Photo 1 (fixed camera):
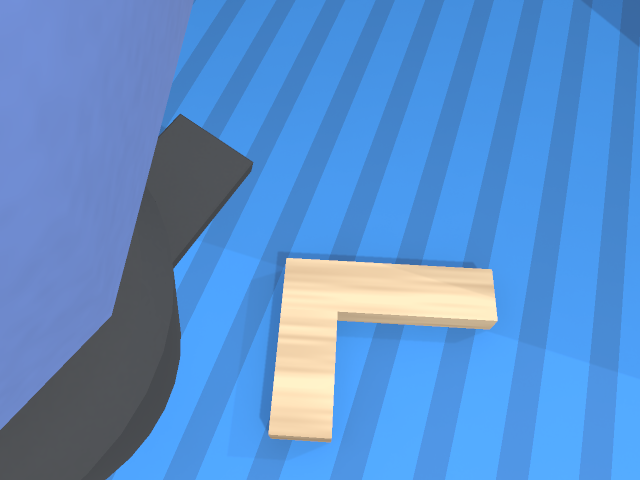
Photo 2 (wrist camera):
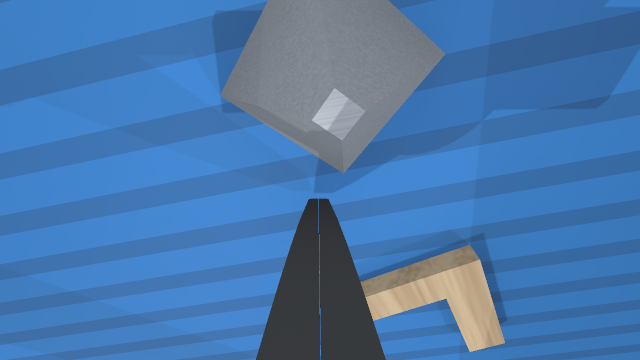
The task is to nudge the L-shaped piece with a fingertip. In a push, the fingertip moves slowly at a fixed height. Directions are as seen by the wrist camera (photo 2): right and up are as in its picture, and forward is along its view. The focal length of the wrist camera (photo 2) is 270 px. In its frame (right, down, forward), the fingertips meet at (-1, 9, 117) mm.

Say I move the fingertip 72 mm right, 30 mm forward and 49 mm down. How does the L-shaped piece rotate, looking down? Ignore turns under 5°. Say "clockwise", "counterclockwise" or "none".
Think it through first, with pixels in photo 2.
The push goes from (318, 201) to (451, 288).
In photo 2, it goes mostly right.
The center of mass is at (444, 299).
The push's line passes above the center of mass.
Pushing right, above the center of mass, turns it clockwise.
Answer: clockwise
